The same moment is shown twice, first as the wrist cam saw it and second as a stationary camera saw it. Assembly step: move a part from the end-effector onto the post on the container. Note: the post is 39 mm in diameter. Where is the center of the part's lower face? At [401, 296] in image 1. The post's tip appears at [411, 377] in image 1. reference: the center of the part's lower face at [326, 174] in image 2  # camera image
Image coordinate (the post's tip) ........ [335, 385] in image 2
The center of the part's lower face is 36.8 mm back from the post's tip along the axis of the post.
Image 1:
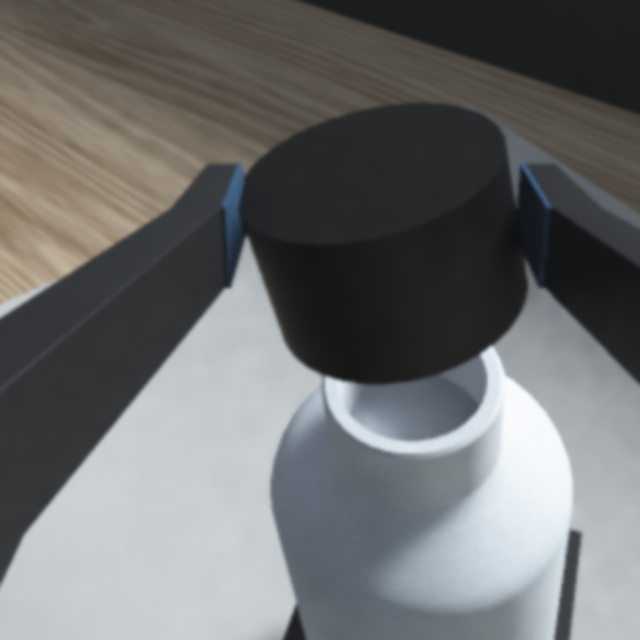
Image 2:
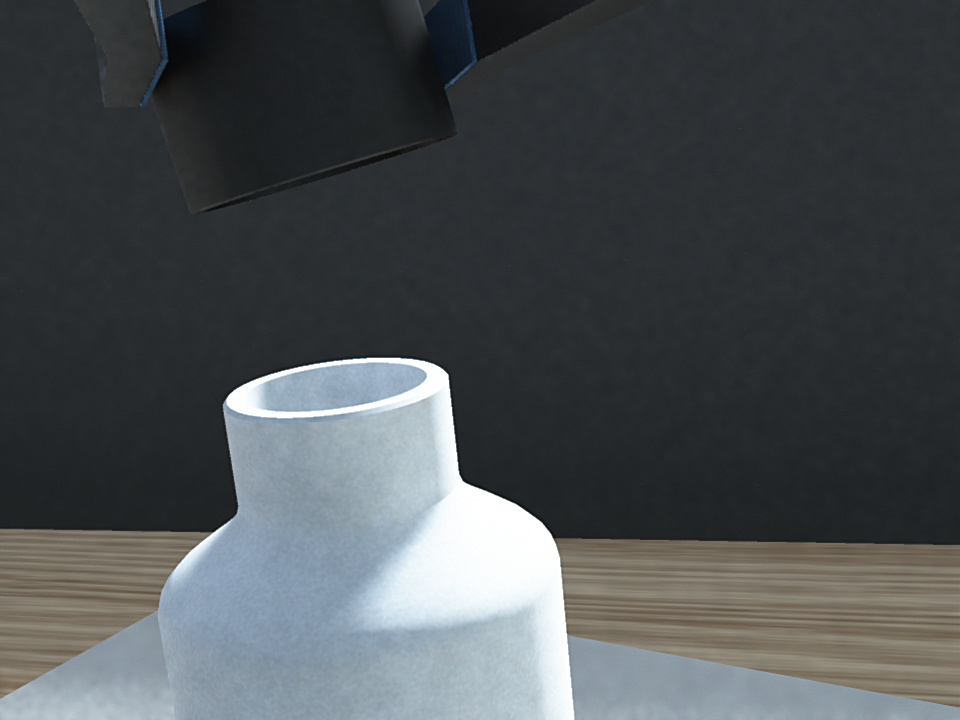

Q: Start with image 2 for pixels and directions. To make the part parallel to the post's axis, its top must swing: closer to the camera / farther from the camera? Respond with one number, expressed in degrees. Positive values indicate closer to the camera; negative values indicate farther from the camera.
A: 5

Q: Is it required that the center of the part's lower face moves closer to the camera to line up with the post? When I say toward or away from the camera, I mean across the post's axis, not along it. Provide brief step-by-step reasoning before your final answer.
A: Image 2: bottom at [326, 174], post at [335, 385]
Image 1: bottom at [401, 296], post at [411, 377]
Let g be the gap along the axis, d the offset away from image 2's camera, and s the offset to the right in image 2
s ≈ 2.9 mm
In image 2 it looks 33.0 mm out along the axis: 0.97 g + 0.24 d = 33.0
In image 1 it looks 13.8 mm out along the axis: 0.63 g + 0.74 d - 0.24 s = 13.8
Solving: g = 37.0 mm, d = -11.9 mm
Answer: no

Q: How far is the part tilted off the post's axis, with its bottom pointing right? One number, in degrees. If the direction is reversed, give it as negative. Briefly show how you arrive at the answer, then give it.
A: Bottom at [326, 174]
20 mm back along its center line: [285, 49]
If it were straight, that would be at [309, 43]
The difference has a component of 23.7 px left
At about 6.55 px/mm, that's 23.7 / 6.55 = 3.6 mm
Its top leans asin(3.6 / 20) = 10° that way, so its bottom points right
Answer: 10

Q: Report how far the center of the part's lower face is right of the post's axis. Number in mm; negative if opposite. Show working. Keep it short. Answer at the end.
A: Bottom at [326, 174], post at [335, 385]
Gap along the axis ≈ 36.8 mm
Pushed straight on, it lands at [355, 400]
Its miss has a component of 17.1 px right
Scale that way ≈ 5.97 px/mm
Offset = 17.1 / 5.97 = 2.9 mm
Answer: 2.9
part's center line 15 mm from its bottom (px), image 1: [383, 224]
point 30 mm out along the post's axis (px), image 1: [405, 275]
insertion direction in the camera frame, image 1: [0.09, 0.79, 0.61]
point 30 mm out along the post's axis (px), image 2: [313, 212]
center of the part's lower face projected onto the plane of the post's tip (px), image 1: [410, 424]
